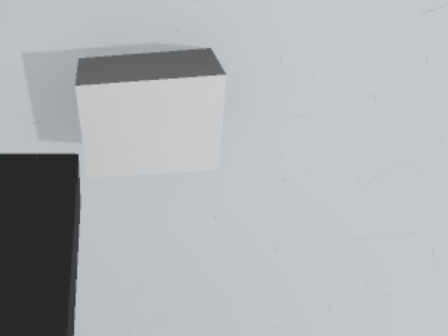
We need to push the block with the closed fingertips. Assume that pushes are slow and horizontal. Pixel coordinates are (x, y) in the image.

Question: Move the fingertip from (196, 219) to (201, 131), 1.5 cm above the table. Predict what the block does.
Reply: It slides, and turns counterclockwise by about 30° (seen from above).
